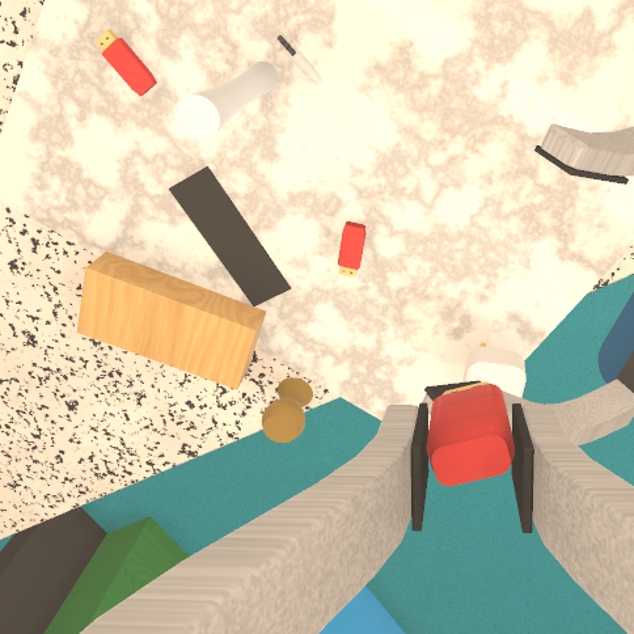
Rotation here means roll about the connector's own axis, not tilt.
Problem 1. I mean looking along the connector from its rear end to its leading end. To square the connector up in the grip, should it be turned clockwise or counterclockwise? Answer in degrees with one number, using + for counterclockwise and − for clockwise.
-15
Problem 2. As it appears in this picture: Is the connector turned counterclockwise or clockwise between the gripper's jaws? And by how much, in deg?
15 deg counterclockwise
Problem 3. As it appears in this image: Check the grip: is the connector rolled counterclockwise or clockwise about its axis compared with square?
counterclockwise
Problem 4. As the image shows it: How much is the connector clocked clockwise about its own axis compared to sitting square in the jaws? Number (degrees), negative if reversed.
-15
